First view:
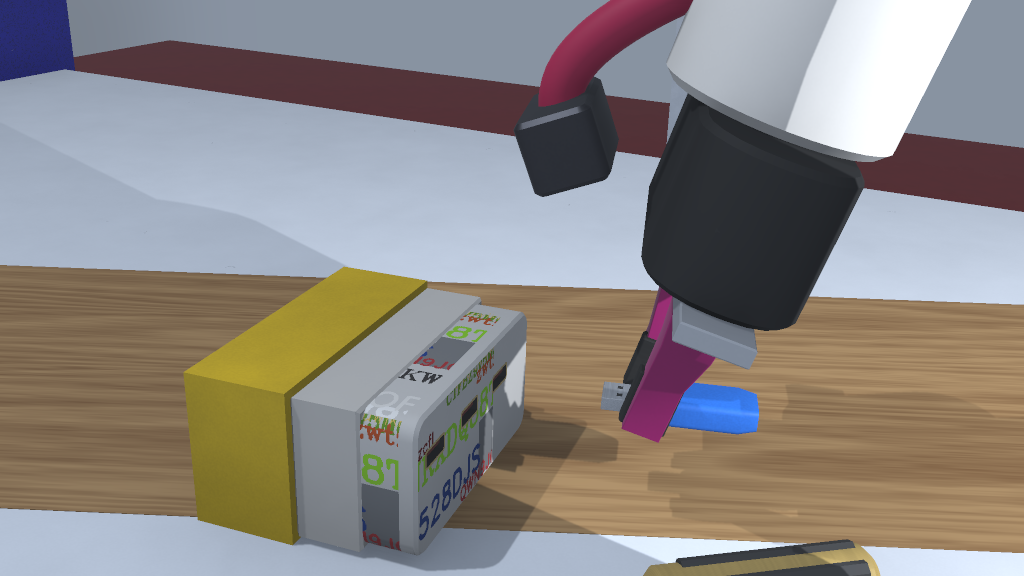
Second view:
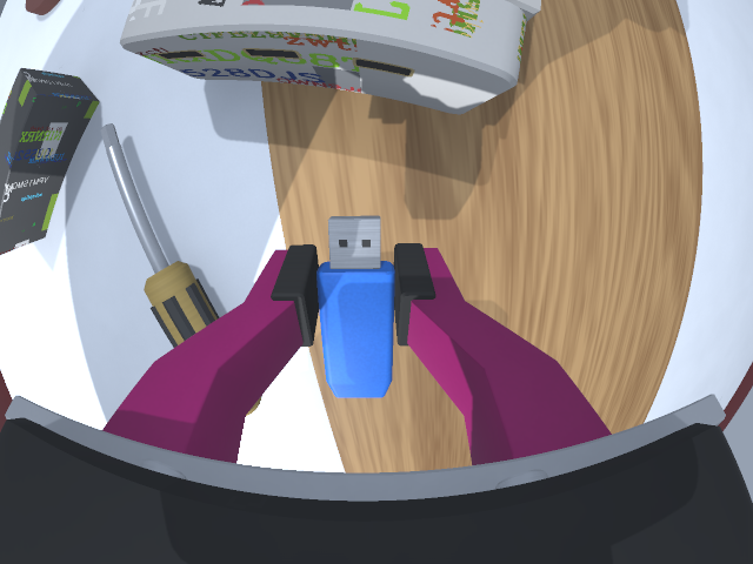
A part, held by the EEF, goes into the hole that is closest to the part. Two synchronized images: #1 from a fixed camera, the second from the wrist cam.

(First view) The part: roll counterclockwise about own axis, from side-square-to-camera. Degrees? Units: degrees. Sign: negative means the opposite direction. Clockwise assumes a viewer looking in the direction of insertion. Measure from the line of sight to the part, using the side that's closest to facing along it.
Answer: 28
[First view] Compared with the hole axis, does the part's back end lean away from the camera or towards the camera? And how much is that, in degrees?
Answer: 11° away
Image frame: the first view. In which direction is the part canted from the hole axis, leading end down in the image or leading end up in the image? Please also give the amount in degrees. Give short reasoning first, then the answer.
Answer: Leading end at (602, 395)
50 mm back along its center line: (754, 412)
If it were straight, that would be at (753, 424)
The difference has a component of 12.4 px up in the image
At about 3.11 px/mm, that's 12.4 / 3.11 = 4.0 mm
Its back end leans asin(4.0 / 50) = 5° that way, so its leading end points down in the image
So: 5° down
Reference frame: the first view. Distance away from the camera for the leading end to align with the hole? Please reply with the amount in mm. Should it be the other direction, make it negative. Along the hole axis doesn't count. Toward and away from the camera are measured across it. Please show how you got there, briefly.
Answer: The first view: leading end at (602, 395), hole at (499, 377)
The second view: leading end at (354, 217), hole at (383, 67)
Let g be the gap along the axis, d the offset away from the first view's camera, and s the offset downward in the first view
s ≈ -0.9 mm
In the first view it looks 34.7 mm out along the axis: 0.95 g + 0.31 d = 34.7
In the second view it looks 0.8 mm across the axis (right is positive): 0.89 d - 0.45 s = 0.8
Solving: g = 36.4 mm, d = 0.4 mm
So: -0.4
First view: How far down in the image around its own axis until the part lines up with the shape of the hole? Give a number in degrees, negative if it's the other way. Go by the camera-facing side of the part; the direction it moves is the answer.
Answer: 0
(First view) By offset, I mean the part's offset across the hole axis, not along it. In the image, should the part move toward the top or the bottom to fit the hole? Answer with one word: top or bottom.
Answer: bottom
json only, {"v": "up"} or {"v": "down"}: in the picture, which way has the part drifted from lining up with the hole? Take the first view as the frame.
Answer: {"v": "up"}
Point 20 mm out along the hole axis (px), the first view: (554, 388)
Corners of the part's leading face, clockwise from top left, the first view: (604, 381), (603, 392), (600, 409), (601, 397)
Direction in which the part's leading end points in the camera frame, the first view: [-0.99, -0.10, 0.12]
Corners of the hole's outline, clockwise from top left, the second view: (355, 58), (411, 69), (408, 75), (356, 65)
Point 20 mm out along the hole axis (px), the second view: (365, 147)
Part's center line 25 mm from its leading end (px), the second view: (357, 314)
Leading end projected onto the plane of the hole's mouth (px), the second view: (387, 67)
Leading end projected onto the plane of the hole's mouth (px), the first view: (500, 375)
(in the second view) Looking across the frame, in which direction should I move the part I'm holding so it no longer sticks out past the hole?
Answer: To the left.
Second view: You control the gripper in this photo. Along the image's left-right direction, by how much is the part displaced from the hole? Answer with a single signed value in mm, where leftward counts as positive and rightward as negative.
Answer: -0.8 mm
